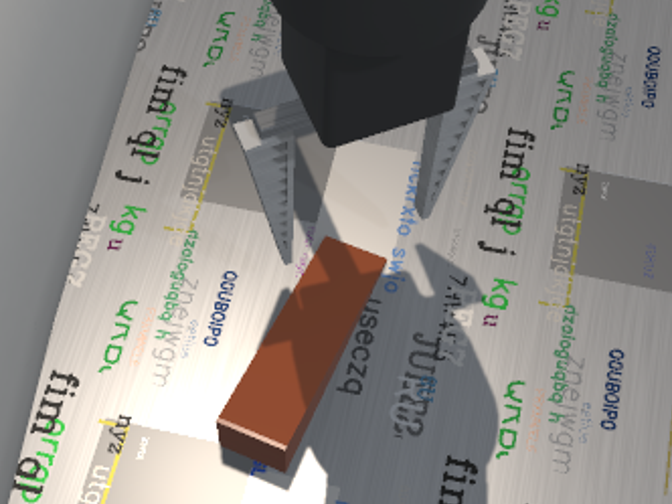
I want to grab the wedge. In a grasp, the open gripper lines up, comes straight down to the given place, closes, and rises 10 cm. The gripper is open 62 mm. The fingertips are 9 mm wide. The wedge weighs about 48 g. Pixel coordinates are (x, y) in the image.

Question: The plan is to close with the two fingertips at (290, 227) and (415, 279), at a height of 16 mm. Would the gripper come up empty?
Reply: Yes.
